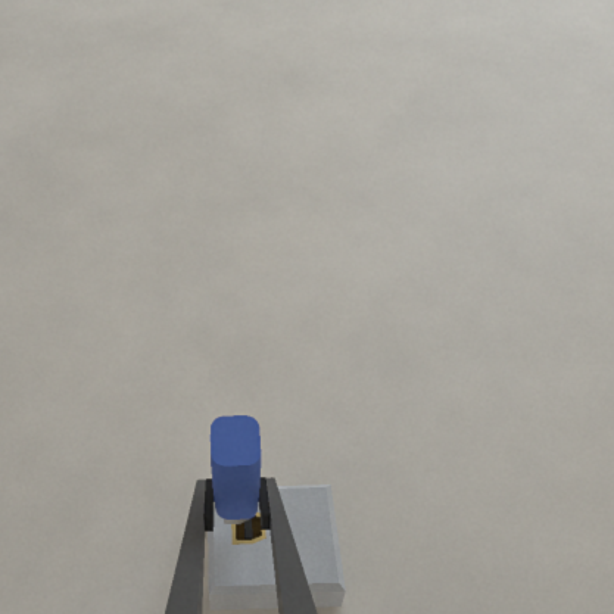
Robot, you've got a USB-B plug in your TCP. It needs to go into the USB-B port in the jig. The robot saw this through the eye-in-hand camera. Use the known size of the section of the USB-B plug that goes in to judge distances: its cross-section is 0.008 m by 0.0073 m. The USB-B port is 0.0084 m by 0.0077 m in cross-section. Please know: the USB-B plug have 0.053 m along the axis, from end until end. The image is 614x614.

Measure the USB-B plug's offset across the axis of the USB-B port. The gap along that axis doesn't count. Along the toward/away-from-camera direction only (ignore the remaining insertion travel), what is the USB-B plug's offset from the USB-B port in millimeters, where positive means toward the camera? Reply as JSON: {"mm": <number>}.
{"mm": -1.4}
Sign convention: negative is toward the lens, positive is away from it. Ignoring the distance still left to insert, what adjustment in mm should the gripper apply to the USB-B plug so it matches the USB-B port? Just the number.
-1.4
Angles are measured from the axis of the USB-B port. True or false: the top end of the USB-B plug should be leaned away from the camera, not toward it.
True
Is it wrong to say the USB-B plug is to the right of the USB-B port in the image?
Yes
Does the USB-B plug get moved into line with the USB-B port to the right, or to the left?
right
